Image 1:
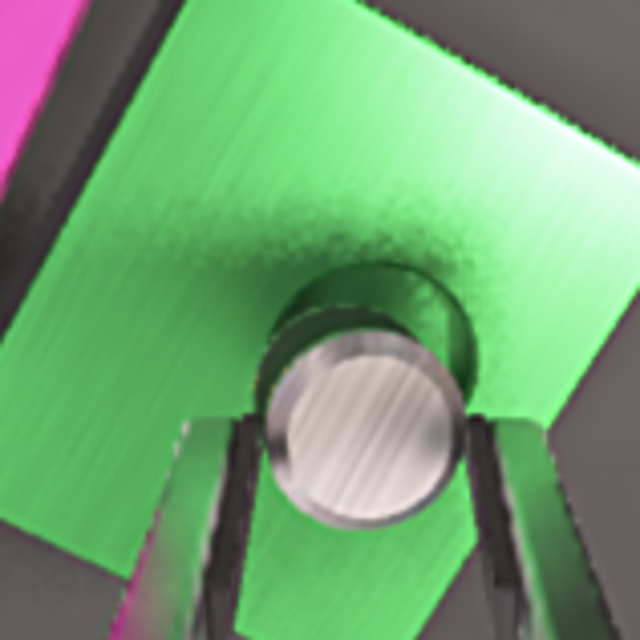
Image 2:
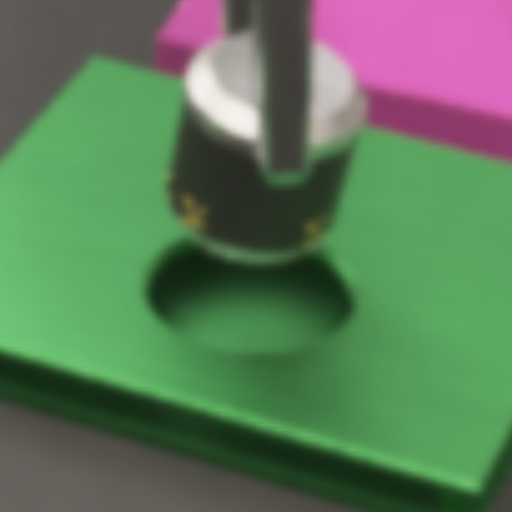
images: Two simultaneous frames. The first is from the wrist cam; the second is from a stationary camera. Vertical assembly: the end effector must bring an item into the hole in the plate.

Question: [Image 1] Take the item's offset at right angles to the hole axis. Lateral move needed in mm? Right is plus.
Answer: 4 mm
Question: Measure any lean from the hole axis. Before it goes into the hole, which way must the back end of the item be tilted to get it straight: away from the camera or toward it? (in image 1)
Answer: The back end must be tilted 5° away from the camera.
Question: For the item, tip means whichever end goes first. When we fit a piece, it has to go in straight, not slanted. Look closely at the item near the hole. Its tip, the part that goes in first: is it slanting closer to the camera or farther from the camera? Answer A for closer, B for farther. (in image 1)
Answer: B
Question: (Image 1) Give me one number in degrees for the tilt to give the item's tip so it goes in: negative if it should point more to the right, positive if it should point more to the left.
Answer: -6°
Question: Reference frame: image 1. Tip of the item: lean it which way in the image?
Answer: Right
